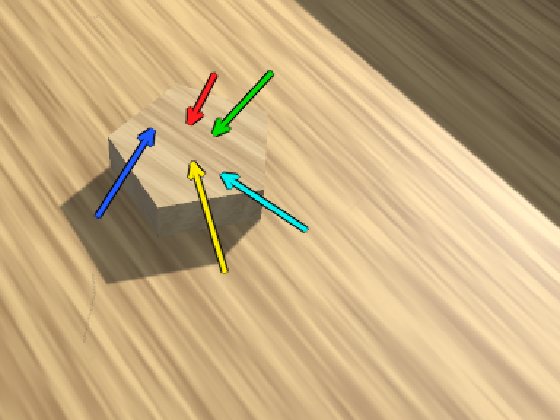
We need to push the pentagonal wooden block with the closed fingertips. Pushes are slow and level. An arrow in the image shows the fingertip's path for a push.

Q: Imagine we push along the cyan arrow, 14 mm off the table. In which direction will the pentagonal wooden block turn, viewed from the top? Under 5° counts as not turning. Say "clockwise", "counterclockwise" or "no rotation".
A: no rotation
